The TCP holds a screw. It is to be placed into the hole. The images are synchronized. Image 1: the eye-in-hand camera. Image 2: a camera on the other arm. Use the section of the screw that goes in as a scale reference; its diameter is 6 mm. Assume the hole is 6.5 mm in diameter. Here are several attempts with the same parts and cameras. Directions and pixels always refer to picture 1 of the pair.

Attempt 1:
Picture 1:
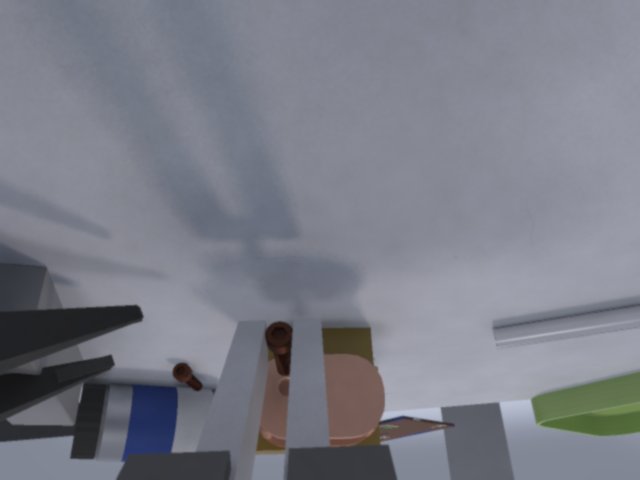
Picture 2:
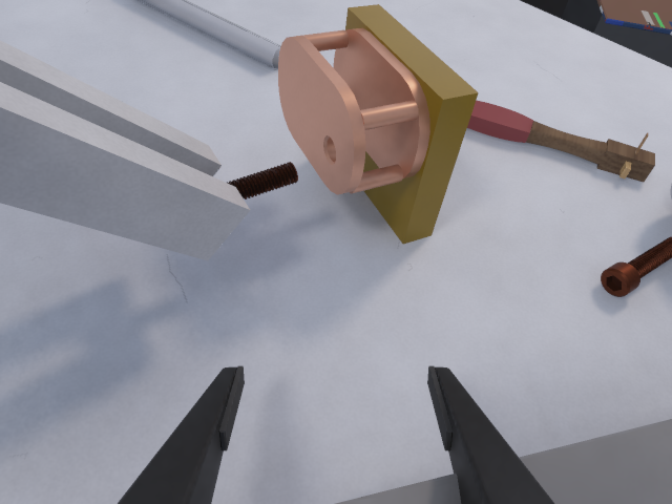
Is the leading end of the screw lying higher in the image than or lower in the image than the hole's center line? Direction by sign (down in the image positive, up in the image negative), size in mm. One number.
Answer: -4.0

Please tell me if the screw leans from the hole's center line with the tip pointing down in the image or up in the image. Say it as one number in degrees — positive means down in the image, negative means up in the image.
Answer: +3
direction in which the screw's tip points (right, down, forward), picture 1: [0.00, 0.54, 0.84]

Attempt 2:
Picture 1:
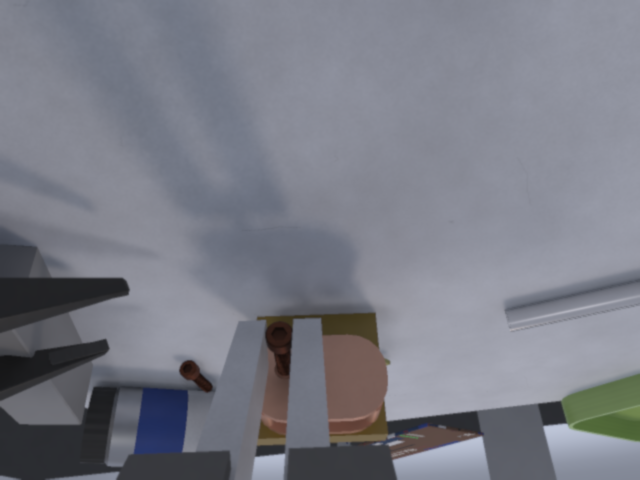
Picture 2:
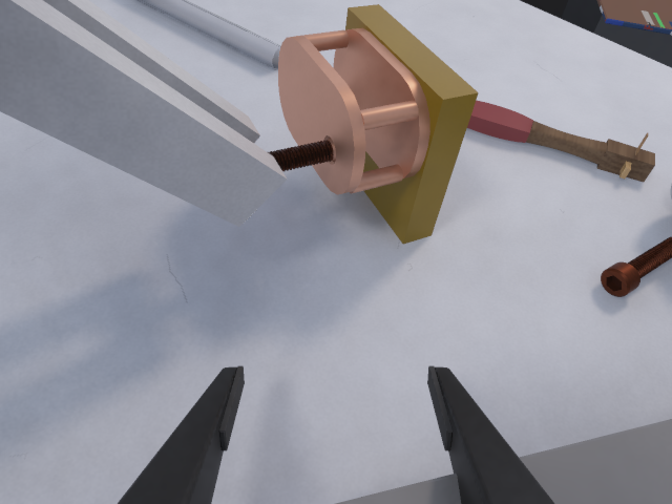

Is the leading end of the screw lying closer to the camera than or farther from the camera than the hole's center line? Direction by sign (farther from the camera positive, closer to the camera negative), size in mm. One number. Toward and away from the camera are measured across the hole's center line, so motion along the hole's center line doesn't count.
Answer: 0.0

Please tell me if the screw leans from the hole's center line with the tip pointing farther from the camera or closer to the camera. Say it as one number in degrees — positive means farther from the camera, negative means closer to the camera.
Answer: 0
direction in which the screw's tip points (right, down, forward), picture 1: [0.00, 0.54, 0.84]

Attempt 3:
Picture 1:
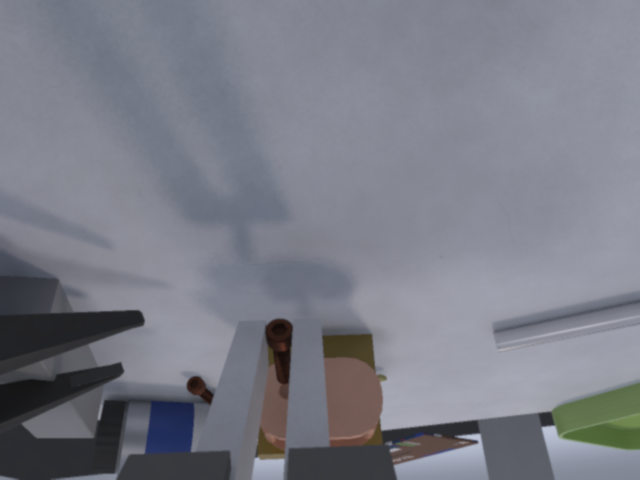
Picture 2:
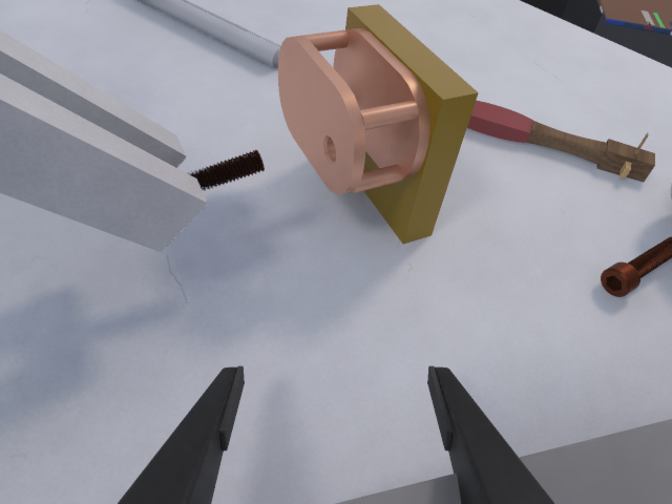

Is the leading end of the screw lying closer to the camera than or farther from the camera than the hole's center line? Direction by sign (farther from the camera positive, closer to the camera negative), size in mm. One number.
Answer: -1.5

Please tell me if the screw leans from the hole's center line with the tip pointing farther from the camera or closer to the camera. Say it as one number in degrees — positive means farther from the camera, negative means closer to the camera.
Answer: -8
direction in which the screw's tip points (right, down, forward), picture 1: [0.00, 0.66, 0.75]

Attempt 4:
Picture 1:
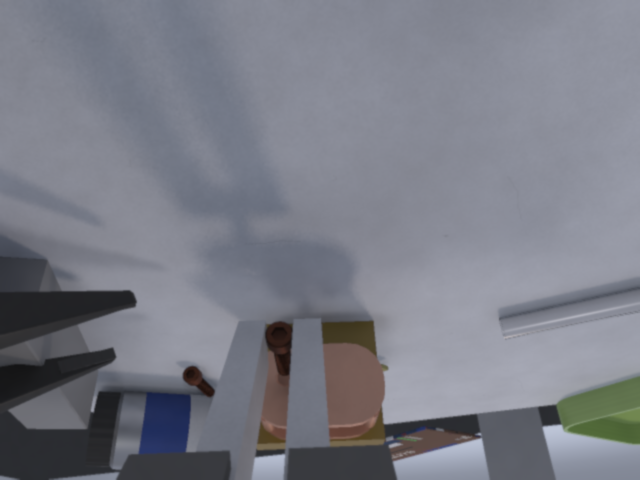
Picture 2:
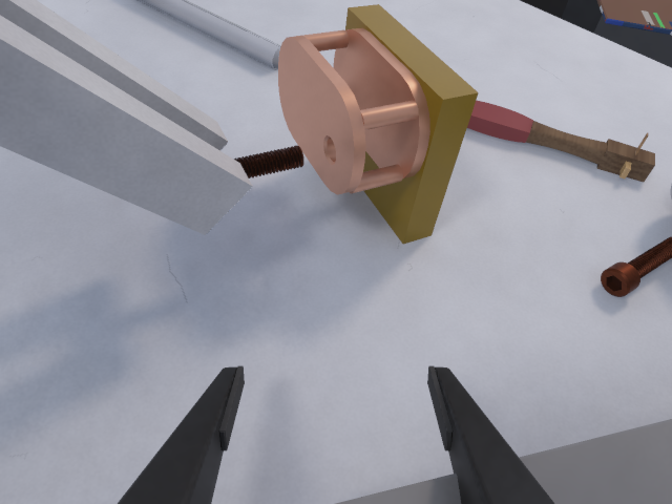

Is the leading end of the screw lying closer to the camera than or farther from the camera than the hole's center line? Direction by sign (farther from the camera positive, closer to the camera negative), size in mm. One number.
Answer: 0.0

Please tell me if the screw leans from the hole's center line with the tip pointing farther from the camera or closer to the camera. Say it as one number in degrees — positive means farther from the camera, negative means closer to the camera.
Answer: 0
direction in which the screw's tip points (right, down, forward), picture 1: [0.00, 0.54, 0.84]
